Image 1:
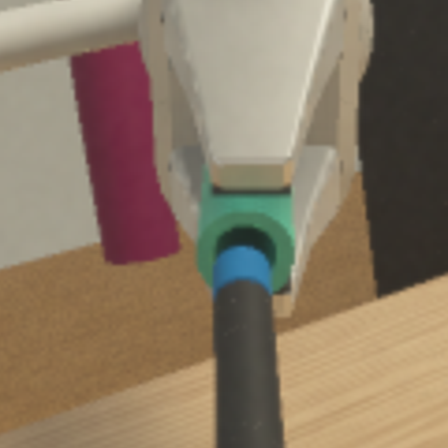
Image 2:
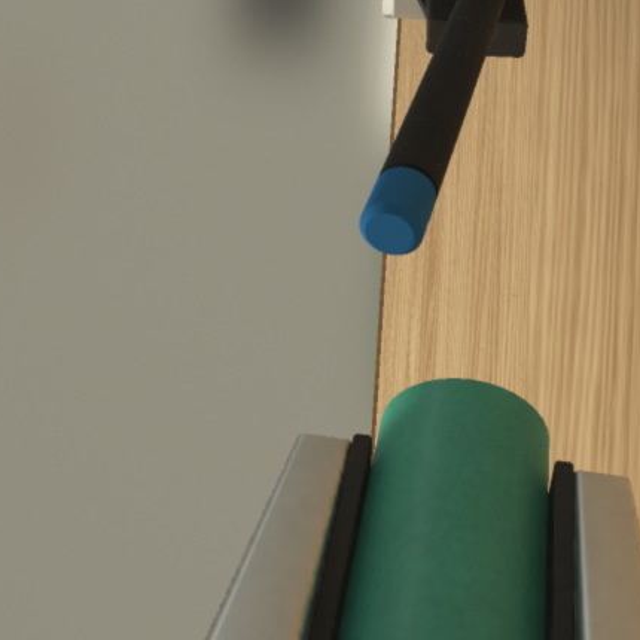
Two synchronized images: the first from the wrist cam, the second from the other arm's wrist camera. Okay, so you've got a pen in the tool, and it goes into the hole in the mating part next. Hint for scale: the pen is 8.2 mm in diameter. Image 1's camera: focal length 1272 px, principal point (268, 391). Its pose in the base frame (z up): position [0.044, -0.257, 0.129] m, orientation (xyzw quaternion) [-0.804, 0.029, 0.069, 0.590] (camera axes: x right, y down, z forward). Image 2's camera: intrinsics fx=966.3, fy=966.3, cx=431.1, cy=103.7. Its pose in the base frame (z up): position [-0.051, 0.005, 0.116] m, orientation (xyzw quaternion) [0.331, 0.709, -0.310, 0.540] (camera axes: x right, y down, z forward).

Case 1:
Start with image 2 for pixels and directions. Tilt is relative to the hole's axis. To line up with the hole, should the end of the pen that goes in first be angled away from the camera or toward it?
away
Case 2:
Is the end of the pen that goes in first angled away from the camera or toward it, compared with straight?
toward
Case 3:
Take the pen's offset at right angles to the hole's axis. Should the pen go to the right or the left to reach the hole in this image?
The right
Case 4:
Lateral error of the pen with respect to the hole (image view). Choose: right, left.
Left
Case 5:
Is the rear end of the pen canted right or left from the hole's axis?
Right
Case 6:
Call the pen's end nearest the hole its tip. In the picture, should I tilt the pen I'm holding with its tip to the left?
No
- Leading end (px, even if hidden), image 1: (241, 268)
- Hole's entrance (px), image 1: (245, 256)
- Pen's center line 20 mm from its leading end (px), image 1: (245, 350)
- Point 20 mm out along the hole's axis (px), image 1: (243, 314)
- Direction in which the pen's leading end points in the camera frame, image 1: [-0.04, -0.61, 0.79]
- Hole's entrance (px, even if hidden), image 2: (464, 436)
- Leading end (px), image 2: (389, 234)
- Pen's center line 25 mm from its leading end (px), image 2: (431, 127)
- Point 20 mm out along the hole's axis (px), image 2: (480, 290)
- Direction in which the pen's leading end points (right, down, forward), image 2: [-0.21, 0.50, -0.84]
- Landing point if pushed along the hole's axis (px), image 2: (345, 419)
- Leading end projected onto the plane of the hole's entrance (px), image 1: (243, 190)
